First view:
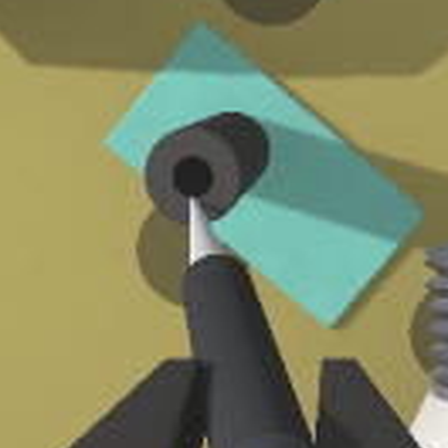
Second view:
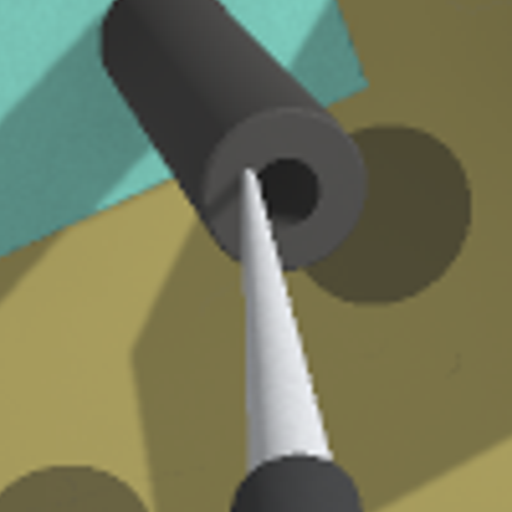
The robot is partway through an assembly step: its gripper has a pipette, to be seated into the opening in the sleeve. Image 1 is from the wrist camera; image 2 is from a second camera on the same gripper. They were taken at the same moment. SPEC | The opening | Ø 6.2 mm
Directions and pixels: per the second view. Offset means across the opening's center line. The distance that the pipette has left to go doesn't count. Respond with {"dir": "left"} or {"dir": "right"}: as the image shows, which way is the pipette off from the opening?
{"dir": "left"}
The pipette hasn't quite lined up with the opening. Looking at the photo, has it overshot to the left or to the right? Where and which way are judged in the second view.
It has overshot to the left.
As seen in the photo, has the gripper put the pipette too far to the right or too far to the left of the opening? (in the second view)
It has put it too far to the left.
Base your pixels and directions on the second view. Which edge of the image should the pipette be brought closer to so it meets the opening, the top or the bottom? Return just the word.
bottom
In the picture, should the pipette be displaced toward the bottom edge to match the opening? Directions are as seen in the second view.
Yes
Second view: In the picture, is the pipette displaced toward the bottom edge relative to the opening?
No
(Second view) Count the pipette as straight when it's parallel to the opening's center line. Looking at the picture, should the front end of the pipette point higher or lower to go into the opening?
lower
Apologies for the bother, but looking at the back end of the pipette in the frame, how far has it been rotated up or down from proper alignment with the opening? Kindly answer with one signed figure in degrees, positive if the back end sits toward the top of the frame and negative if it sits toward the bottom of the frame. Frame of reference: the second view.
-7°
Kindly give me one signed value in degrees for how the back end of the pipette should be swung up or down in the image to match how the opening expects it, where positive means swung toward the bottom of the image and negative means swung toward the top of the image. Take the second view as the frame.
-7°
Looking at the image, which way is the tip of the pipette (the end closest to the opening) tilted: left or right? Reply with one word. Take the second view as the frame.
right
